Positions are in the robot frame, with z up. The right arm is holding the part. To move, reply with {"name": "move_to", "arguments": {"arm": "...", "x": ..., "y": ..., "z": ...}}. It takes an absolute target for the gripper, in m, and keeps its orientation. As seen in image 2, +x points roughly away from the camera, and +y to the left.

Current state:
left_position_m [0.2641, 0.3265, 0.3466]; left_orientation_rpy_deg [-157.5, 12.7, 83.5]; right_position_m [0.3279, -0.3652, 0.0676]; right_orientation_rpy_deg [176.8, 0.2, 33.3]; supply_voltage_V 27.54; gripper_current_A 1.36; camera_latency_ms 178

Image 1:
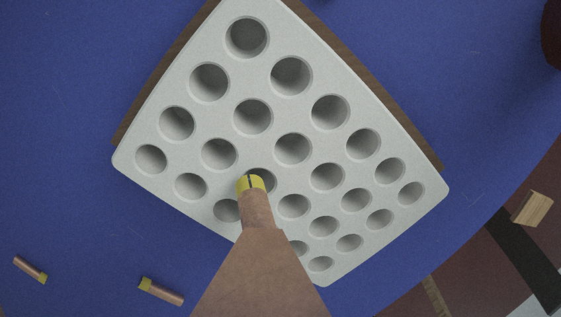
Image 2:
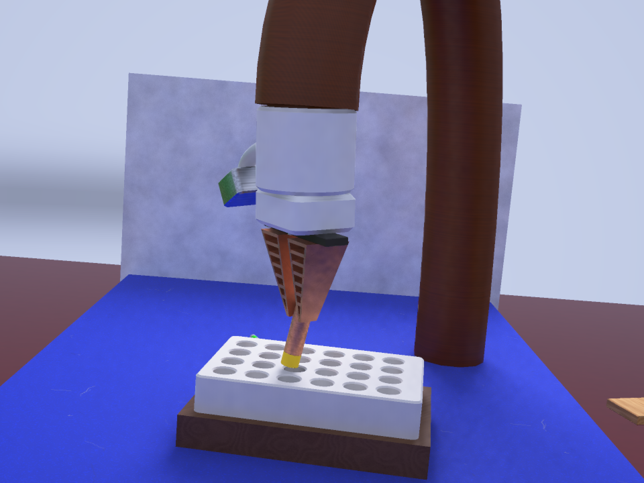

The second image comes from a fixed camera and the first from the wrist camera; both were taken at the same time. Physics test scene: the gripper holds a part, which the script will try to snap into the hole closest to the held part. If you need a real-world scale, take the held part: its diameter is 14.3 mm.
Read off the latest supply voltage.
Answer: 27.54 V
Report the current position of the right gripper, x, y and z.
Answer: [0.3279, -0.3652, 0.0676]
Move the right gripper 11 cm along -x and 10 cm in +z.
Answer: {"name": "move_to", "arguments": {"arm": "right", "x": 0.2179, "y": -0.3652, "z": 0.1676}}
